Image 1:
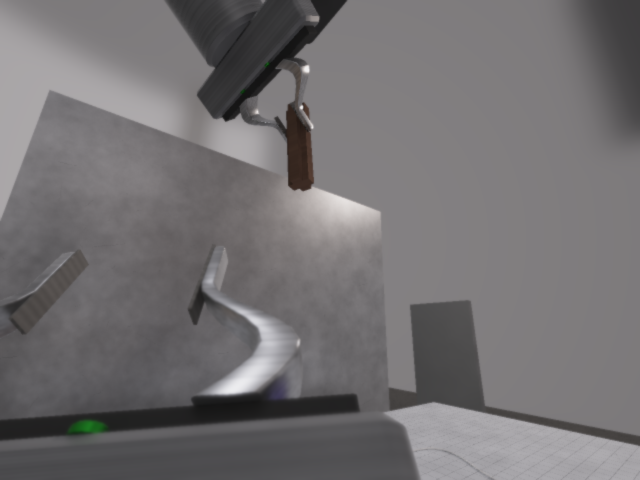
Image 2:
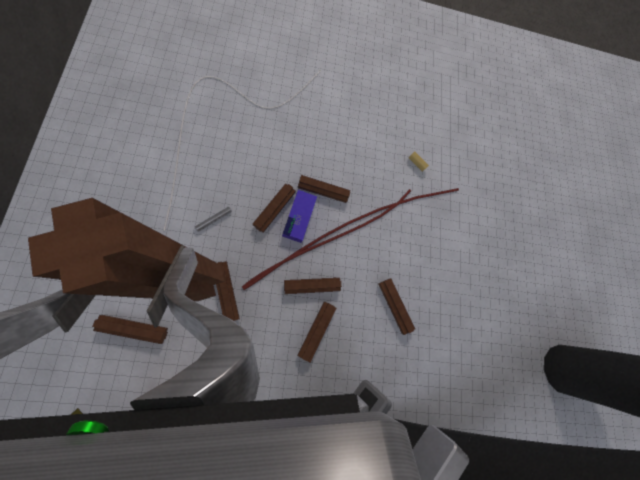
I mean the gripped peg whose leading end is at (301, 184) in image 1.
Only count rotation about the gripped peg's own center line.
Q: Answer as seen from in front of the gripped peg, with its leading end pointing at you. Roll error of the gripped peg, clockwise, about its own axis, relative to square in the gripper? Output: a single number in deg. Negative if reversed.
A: 15

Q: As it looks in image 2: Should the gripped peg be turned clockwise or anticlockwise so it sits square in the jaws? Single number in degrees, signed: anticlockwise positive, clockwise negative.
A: -15

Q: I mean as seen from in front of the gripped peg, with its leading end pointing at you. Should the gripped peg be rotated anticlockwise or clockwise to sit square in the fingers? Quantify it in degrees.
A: Anticlockwise, 15 deg
